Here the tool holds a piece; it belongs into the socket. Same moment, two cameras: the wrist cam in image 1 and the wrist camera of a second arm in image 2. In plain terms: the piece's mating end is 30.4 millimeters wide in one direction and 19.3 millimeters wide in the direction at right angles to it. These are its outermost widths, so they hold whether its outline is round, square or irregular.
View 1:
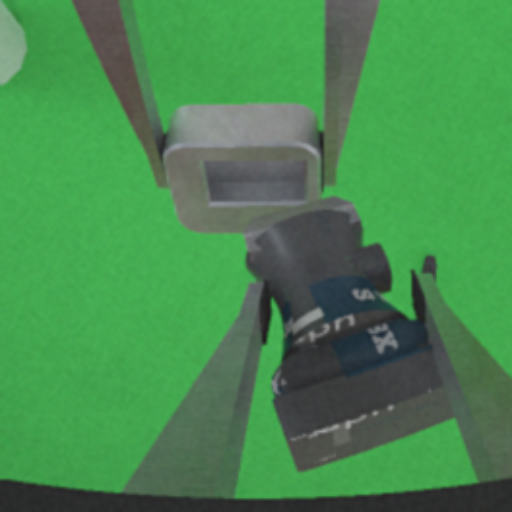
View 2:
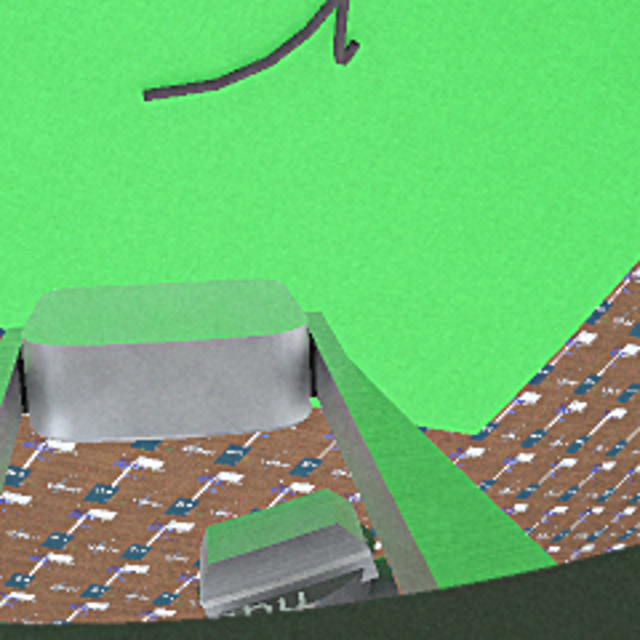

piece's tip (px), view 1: [295, 223]
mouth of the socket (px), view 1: [255, 184]
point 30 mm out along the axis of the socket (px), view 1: [253, 263]
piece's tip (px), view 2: [269, 525]
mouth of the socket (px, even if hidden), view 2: [190, 403]
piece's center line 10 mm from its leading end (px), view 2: [286, 568]
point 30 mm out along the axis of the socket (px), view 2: [200, 544]
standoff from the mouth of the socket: 22.4 mm
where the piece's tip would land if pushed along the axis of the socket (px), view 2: [263, 414]
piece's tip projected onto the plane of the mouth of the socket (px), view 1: [293, 164]
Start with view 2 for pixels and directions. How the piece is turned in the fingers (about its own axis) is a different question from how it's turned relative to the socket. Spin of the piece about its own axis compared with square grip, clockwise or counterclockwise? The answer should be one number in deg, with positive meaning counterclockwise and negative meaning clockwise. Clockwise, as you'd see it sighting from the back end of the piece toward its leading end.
0
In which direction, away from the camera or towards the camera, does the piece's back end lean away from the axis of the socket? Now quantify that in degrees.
0°
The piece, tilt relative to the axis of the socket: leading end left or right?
left
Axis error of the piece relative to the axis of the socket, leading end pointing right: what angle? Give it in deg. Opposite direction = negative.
-16
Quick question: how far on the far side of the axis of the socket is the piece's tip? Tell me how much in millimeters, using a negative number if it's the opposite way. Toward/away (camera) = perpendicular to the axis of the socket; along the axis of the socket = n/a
-8.0
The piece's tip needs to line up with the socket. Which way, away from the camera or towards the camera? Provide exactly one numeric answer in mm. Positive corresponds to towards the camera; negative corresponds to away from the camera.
-8.0
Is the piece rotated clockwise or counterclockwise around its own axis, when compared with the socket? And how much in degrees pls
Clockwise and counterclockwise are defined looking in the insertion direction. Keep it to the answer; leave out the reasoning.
3° counterclockwise
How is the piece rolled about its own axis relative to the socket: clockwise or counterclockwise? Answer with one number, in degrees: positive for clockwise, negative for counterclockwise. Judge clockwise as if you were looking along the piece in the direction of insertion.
-3
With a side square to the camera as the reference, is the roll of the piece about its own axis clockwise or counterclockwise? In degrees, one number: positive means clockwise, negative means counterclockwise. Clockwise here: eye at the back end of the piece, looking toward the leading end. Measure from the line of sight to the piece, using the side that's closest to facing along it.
-5
